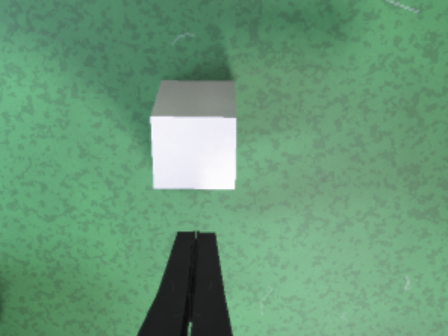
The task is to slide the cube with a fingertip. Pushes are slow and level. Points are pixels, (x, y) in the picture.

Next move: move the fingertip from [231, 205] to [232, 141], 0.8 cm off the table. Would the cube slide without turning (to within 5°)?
No.
